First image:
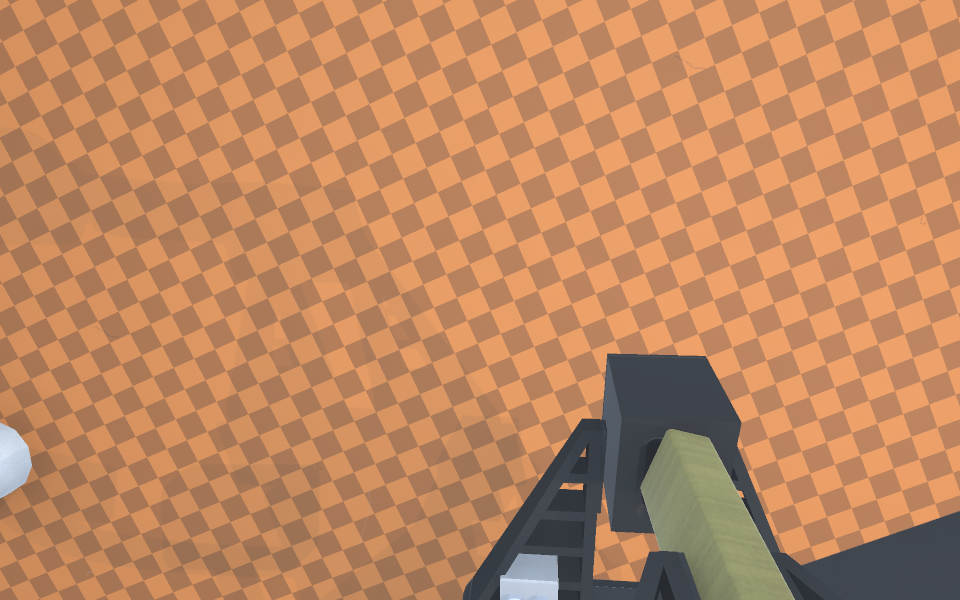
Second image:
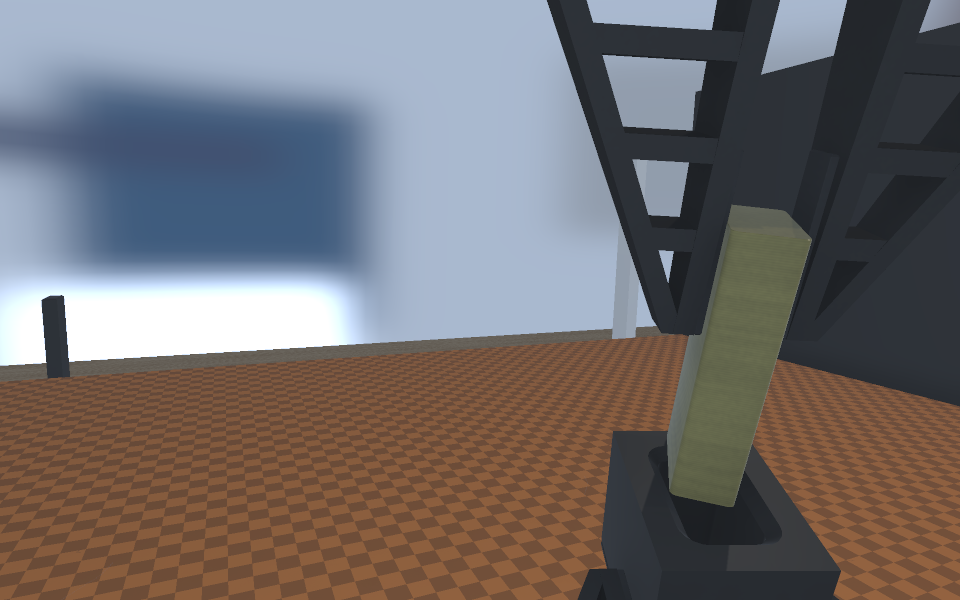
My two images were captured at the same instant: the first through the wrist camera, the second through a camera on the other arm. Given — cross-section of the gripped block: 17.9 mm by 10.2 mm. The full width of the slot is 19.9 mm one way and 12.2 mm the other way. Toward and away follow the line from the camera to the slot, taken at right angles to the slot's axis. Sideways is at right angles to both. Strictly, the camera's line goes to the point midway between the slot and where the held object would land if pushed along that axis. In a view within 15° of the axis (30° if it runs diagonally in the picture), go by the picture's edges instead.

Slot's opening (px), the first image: x=672, y=480
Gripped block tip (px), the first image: x=674, y=464
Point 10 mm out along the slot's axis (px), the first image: x=682, y=512
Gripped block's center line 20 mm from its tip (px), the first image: x=702, y=532
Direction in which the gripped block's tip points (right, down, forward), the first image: [0.03, -0.41, 0.91]
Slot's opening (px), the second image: x=709, y=489
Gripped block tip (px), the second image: x=697, y=467
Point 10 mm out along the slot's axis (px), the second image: x=718, y=441
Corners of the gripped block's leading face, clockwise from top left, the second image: x=666, y=433, x=722, y=443, x=734, y=508, x=669, y=494
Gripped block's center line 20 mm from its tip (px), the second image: x=722, y=368
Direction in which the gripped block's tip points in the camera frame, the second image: [-0.06, 0.92, 0.39]
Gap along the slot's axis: 0.6 mm
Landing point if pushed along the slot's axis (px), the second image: x=697, y=470
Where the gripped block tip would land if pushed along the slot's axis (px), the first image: x=673, y=462
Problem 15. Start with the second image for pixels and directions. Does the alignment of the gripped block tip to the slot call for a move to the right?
Yes
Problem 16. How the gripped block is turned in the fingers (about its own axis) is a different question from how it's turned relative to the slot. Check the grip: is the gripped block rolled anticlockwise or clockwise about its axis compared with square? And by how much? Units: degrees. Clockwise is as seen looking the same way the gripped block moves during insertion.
15 degrees clockwise
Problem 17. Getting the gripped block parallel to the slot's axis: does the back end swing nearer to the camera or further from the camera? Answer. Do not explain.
Nearer
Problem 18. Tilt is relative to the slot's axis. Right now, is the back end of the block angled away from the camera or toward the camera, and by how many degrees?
Away from the camera, 2 degrees
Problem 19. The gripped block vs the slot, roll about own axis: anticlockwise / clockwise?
Clockwise
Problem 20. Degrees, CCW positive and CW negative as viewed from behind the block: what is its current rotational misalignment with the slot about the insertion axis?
-15°
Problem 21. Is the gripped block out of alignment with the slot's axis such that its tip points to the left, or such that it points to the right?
Left
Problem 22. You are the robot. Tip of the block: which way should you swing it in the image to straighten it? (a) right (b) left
a
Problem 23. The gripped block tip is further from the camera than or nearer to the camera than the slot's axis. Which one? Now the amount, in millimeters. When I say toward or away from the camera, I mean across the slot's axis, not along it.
4.5 mm further
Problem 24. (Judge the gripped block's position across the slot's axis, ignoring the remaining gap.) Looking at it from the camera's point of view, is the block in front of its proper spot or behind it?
behind
